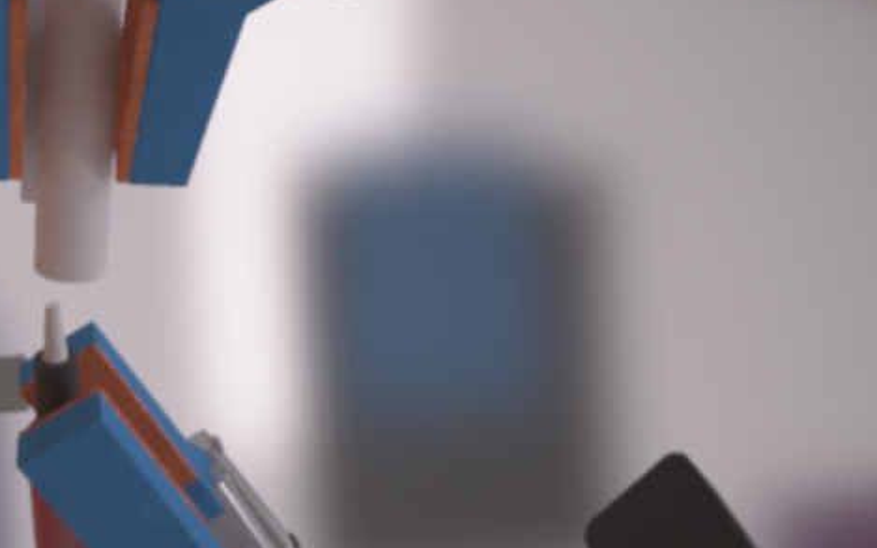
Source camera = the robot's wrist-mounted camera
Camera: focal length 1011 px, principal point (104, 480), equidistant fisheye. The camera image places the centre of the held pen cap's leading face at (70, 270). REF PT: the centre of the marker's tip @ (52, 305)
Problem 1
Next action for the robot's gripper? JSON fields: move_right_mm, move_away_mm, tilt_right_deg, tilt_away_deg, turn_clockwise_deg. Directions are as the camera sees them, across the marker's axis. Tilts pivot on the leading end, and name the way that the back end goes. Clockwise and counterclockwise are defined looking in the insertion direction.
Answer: {"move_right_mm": -3.3, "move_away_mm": 11.4, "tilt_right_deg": -5, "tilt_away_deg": -4, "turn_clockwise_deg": 0}

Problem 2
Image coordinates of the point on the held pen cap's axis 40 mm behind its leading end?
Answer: (81, 25)

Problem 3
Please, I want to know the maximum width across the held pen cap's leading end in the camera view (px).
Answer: 73 px

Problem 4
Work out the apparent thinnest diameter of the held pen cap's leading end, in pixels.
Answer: 27 px

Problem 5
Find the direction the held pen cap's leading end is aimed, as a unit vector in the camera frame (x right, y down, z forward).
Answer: [-0.05, 0.83, 0.55]

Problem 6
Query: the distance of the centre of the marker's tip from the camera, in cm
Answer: 18.1 cm

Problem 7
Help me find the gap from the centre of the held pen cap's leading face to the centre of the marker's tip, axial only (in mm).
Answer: 12.2 mm

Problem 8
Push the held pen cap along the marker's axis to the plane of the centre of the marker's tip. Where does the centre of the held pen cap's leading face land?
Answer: (73, 335)
